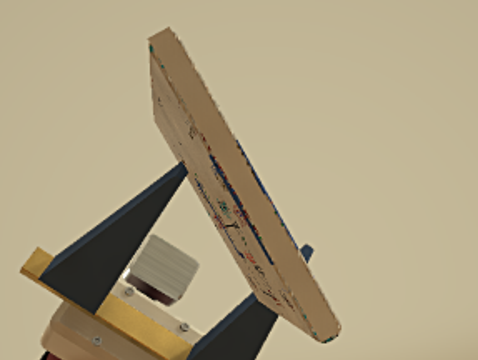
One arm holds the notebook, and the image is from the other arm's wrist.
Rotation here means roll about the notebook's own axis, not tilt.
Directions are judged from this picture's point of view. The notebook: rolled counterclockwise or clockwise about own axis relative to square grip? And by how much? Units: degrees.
Clockwise, 26°

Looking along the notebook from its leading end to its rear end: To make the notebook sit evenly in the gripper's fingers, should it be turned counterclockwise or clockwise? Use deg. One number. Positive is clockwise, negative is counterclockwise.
-26
